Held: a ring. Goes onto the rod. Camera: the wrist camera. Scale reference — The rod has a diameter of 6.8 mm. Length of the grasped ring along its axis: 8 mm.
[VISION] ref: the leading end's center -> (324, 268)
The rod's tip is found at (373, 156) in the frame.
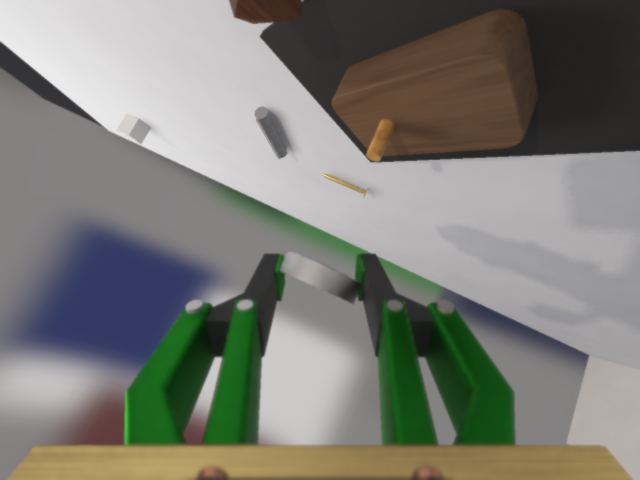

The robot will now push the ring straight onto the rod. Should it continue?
Yes. It's lined up and straight, so slide it straight on.
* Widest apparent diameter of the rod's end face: 15 px
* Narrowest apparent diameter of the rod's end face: 8 px
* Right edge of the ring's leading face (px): (361, 284)
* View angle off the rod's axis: 62°
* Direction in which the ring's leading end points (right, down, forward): [0.41, -0.90, 0.16]
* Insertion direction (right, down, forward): [0.41, -0.90, 0.16]
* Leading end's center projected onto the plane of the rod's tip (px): (374, 154)
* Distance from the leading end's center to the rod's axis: 2 mm
